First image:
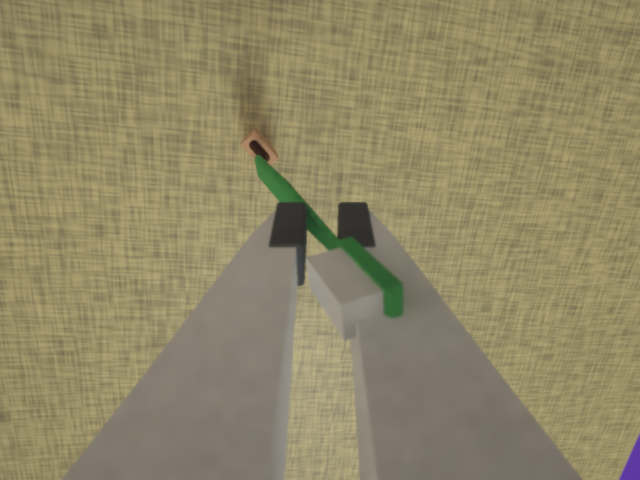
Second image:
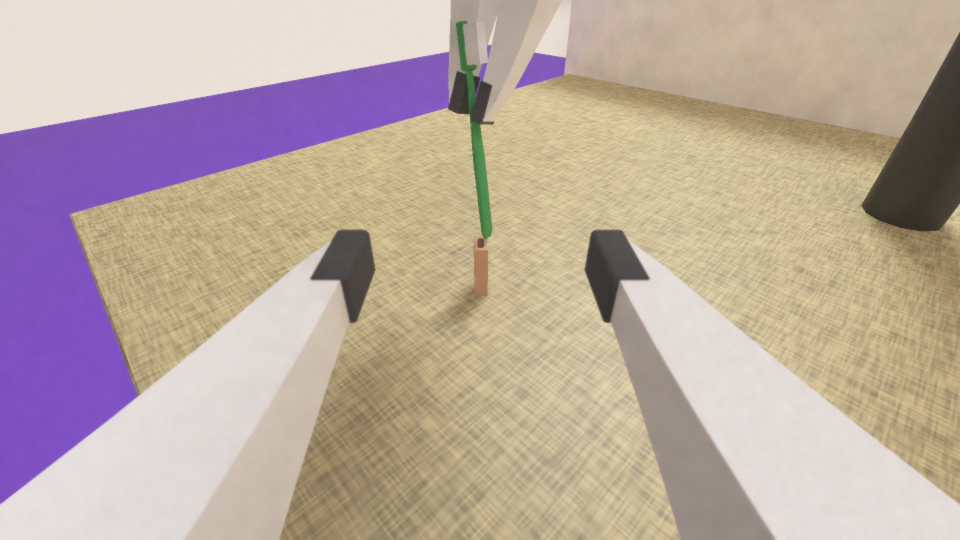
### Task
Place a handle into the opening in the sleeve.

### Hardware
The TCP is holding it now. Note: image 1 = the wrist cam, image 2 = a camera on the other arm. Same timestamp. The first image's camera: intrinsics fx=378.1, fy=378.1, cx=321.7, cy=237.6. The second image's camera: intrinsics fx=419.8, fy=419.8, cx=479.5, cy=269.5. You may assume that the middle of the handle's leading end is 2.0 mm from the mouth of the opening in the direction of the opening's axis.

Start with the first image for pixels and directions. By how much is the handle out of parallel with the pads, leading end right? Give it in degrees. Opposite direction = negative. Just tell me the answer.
-20.5

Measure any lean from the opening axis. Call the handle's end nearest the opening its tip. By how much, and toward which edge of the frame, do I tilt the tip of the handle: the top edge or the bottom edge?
5.2° toward the bottom edge

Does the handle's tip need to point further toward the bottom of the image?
Yes

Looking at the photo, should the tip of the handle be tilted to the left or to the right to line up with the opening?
To the right.

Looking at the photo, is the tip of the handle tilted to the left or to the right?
To the left.

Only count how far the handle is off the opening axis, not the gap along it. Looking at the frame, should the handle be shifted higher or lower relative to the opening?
Higher

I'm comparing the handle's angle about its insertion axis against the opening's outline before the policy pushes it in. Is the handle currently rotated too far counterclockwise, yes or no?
No.

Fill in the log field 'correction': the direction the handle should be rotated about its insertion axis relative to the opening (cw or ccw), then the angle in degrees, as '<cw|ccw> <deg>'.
ccw 31.7
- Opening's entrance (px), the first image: (259, 151)
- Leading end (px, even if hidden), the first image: (257, 164)
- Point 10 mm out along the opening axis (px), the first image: (259, 153)
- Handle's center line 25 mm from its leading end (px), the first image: (269, 177)
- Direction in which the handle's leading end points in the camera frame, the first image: [-0.35, -0.38, 0.85]
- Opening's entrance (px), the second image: (480, 243)
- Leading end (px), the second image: (487, 237)
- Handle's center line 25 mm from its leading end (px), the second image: (484, 203)
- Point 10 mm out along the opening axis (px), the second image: (480, 230)
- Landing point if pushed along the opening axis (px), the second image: (487, 239)
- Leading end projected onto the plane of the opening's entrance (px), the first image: (258, 164)

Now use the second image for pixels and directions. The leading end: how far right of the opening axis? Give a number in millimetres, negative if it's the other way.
+5

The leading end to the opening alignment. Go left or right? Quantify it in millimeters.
5 mm left
